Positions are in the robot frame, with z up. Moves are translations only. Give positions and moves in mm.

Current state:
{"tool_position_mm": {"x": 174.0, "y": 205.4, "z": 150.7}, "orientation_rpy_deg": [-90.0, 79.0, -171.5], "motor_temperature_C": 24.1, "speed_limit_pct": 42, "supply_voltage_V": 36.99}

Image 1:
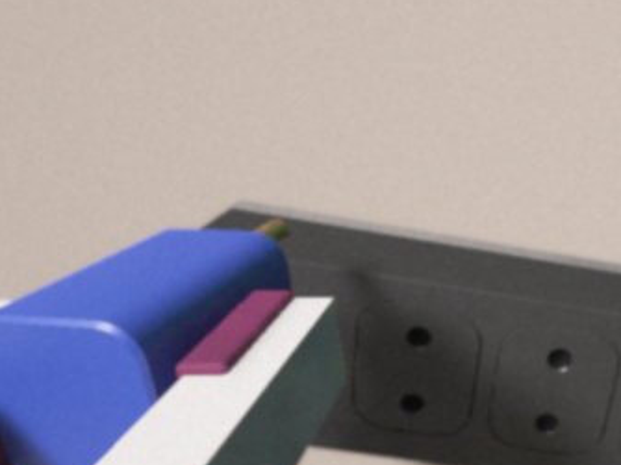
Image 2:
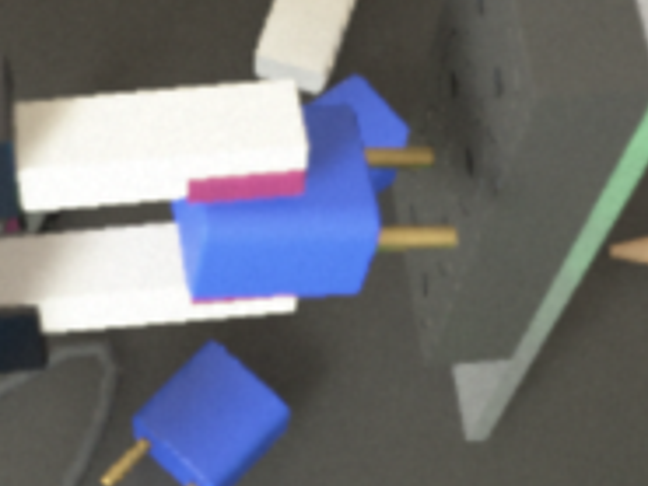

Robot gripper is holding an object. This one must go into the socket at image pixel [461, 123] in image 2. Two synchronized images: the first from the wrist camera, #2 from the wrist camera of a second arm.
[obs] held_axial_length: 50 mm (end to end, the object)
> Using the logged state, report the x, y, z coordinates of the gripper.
{"x": 174.0, "y": 205.4, "z": 150.7}
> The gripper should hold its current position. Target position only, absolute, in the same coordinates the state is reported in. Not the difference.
{"x": 174.0, "y": 205.4, "z": 150.7}
